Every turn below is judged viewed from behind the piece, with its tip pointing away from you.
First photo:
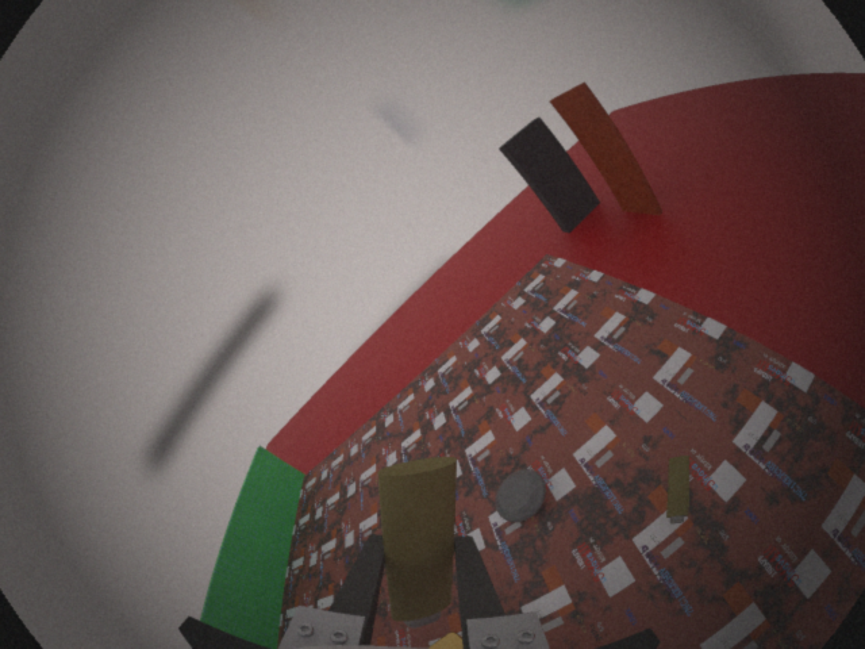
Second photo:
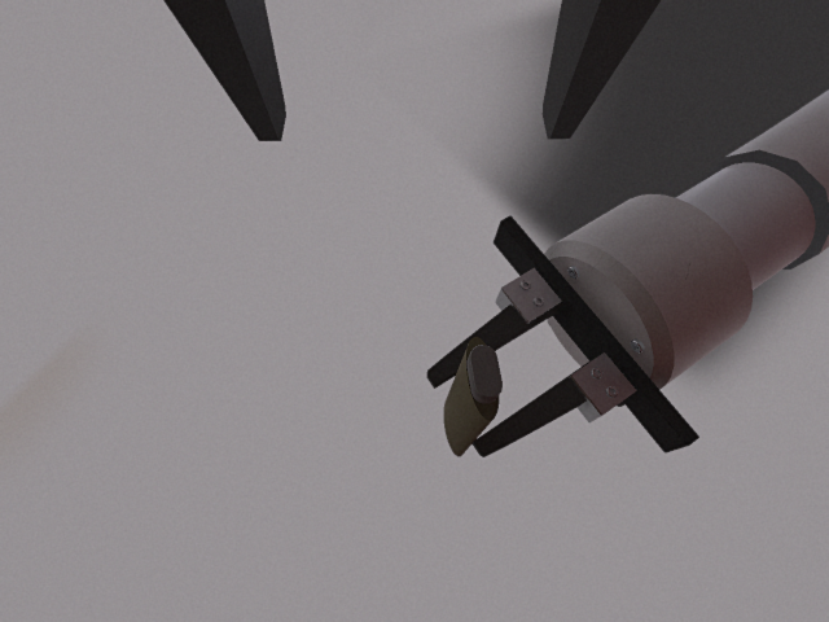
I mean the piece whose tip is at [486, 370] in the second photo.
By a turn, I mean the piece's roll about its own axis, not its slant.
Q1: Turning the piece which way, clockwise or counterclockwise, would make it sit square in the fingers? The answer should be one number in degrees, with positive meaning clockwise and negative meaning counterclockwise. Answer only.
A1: 26
